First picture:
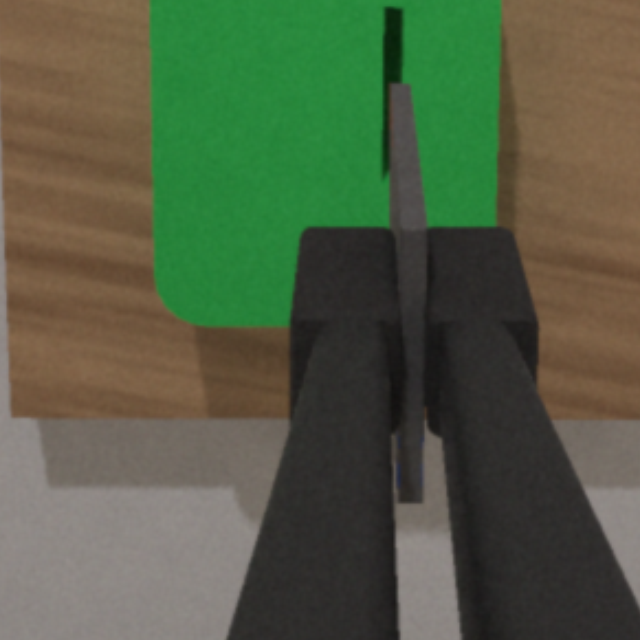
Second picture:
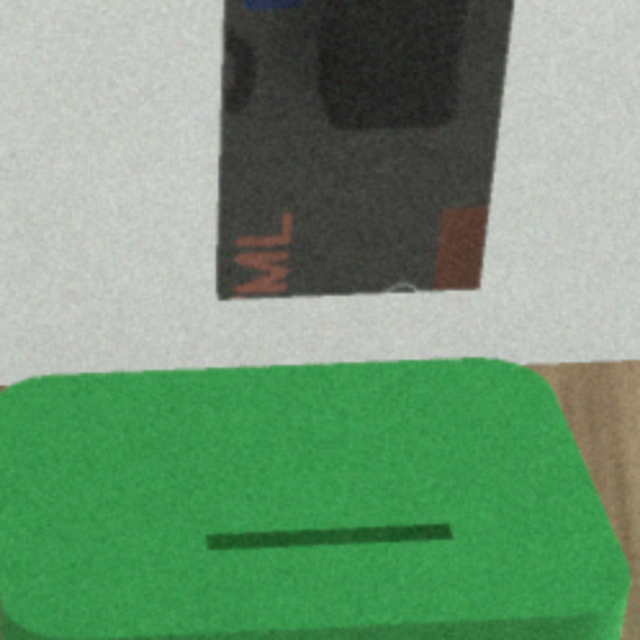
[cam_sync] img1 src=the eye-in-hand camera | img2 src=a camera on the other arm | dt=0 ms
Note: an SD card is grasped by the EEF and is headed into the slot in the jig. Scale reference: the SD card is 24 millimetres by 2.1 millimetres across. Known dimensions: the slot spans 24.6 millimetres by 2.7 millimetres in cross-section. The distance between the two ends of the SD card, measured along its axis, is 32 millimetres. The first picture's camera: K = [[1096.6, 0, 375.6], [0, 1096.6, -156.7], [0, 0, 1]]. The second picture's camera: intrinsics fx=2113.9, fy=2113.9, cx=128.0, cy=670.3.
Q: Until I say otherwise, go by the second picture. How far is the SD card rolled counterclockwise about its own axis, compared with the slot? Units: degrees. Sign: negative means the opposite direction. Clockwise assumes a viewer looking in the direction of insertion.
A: 0
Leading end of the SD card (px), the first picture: (399, 189)
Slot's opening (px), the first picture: (392, 96)
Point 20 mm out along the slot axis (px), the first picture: (396, 158)
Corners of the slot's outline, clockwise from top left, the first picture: (383, 7), (403, 7), (401, 183), (381, 183)
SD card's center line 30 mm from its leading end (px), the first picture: (411, 354)
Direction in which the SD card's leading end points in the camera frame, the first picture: [-0.01, -0.13, 0.99]
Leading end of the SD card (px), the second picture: (347, 290)
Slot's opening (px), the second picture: (329, 536)
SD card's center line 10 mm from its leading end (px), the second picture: (354, 190)
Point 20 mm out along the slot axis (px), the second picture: (342, 364)
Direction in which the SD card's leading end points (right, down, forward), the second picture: [0.00, 0.76, 0.64]
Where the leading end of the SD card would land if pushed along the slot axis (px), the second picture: (328, 537)
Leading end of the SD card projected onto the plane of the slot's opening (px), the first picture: (392, 97)
